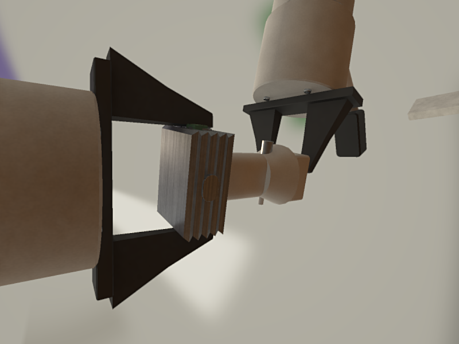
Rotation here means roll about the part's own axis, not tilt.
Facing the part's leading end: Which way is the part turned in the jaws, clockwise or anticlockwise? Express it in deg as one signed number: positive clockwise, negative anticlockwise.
-12
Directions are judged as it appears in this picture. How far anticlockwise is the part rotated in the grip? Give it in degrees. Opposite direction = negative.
-12
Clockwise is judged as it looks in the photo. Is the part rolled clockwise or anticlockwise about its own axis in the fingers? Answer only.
Clockwise
